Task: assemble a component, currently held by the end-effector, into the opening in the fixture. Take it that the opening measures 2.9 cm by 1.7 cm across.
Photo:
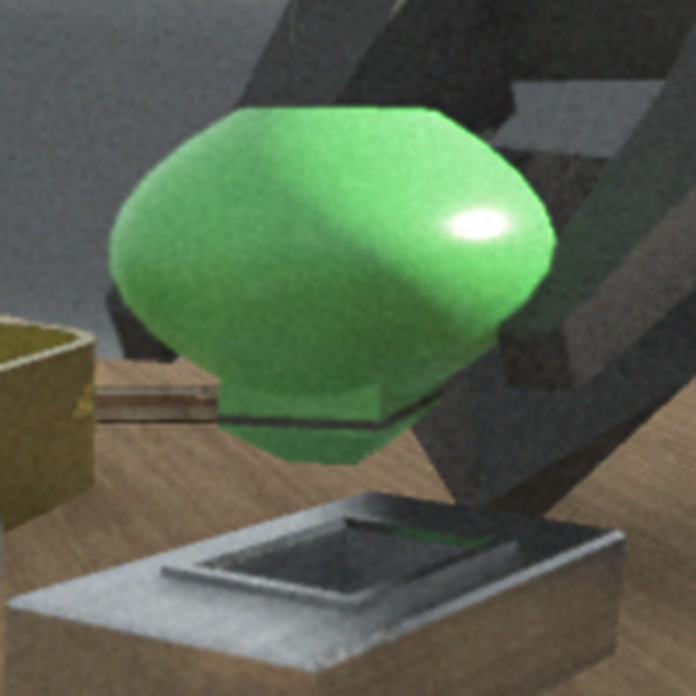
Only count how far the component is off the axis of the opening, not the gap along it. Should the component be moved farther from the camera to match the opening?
Yes
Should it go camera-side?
No.
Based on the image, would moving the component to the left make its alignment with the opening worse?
Yes
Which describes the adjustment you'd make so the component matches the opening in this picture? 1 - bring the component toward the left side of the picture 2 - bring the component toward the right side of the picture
2
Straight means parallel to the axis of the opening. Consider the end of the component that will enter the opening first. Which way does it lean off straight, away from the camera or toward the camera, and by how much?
Toward the camera, 2°
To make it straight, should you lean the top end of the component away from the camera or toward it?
toward
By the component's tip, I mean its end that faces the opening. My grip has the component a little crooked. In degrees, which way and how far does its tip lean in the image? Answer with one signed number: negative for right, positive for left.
-2°
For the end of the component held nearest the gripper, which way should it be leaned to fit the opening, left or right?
right
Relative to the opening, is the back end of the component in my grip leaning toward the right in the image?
No
